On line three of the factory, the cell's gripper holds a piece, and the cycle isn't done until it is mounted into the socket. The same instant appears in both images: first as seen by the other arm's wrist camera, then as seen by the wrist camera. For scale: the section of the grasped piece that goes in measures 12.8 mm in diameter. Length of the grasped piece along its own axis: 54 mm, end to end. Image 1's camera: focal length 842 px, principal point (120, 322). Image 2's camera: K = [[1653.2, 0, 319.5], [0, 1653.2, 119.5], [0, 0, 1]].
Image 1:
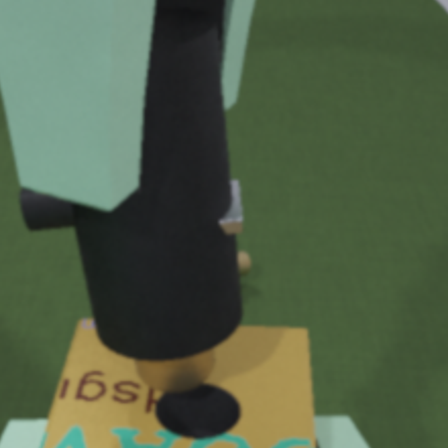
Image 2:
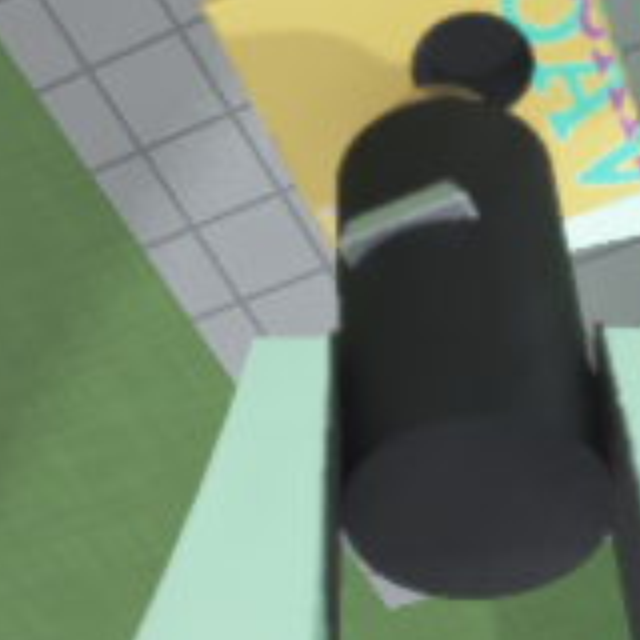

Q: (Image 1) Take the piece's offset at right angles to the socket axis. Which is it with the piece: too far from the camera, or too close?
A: Too far from the camera, 5.9 mm.

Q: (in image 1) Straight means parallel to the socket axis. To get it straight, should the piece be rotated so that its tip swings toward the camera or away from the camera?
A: Away from the camera

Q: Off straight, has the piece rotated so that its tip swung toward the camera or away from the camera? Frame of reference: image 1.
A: Toward the camera

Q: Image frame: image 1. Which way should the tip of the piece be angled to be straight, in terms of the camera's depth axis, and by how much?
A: Away from the camera, 2°

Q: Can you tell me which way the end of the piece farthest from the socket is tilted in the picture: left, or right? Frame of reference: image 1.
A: Left

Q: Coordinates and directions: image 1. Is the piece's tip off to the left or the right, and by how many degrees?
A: The right, 6°

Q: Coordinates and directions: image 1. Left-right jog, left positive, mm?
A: -3.3 mm
